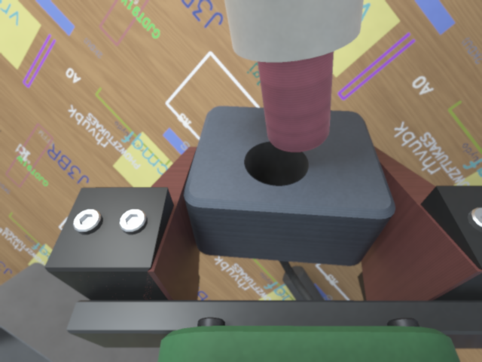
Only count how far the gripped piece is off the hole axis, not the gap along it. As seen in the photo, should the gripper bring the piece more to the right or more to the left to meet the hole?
It should bring it more to the left.
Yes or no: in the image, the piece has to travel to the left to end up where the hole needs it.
Yes
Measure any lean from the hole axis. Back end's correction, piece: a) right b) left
a
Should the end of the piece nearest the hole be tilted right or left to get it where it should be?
left
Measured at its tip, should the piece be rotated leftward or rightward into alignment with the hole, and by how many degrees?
Leftward, 10°
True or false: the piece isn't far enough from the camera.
False
